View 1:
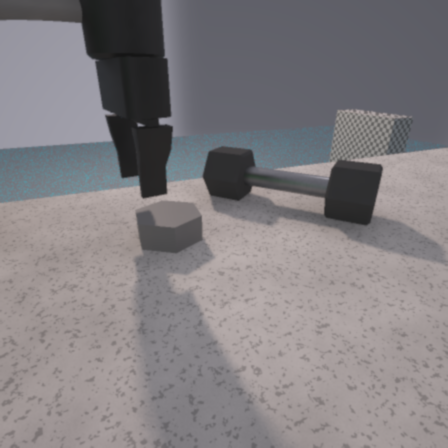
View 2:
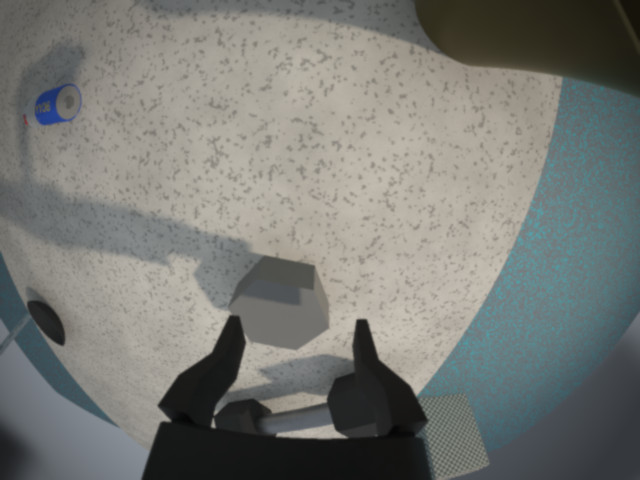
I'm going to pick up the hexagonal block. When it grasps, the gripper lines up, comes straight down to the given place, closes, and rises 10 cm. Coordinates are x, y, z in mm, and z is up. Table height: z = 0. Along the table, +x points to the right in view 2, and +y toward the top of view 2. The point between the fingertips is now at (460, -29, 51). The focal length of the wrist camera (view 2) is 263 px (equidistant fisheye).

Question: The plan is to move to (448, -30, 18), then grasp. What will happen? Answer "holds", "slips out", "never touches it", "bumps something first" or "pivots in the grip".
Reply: bumps something first

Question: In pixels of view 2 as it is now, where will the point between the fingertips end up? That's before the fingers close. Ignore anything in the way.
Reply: (283, 292)
